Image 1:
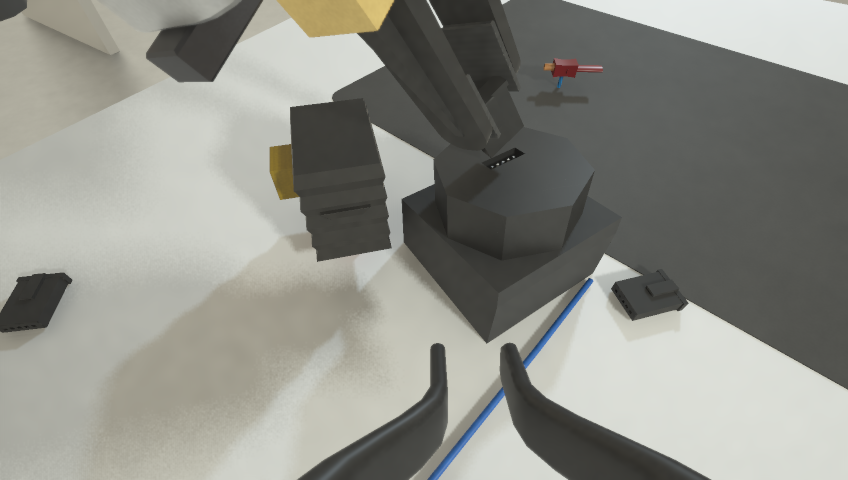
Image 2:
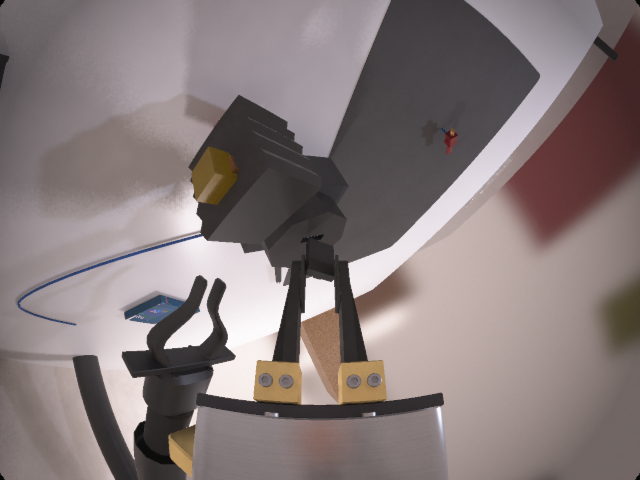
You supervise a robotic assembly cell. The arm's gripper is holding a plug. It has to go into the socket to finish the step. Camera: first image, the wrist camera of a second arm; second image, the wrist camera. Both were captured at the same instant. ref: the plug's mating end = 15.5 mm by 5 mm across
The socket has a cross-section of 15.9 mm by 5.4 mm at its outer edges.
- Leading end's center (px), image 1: [503, 139]
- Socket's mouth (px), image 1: [503, 158]
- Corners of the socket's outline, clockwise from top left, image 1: [481, 162], [515, 147], [525, 153], [491, 169]
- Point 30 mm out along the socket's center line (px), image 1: [511, 74]
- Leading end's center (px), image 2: [320, 244]
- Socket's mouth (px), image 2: [312, 238]
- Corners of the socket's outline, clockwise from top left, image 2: [303, 237], [324, 234], [320, 239], [299, 243]
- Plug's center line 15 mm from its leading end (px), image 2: [320, 264]
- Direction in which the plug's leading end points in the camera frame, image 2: [0.00, -0.73, 0.68]
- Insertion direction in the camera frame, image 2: [-0.47, -0.77, 0.44]
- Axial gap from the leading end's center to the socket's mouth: 6 mm
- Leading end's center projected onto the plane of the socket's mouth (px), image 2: [315, 236]
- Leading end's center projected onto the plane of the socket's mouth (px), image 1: [501, 154]
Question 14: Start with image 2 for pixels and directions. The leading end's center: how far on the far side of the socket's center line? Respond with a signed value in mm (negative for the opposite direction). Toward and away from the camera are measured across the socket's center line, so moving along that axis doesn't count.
-1
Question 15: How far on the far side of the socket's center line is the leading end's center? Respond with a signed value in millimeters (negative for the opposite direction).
-1
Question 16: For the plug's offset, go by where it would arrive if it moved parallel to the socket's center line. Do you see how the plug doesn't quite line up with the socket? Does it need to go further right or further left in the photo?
It needs to go further left.
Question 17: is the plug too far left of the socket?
no
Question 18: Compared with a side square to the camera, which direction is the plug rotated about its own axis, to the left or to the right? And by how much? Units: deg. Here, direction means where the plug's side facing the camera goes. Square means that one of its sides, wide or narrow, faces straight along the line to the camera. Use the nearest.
28 degrees right
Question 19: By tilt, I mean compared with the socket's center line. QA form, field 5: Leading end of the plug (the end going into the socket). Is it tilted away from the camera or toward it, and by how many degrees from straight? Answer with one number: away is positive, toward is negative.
21°
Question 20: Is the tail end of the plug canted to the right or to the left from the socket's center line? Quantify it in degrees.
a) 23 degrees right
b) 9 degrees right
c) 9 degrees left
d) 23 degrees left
d
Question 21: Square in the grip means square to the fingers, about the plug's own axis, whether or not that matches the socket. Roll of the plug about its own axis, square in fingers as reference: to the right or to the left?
Right
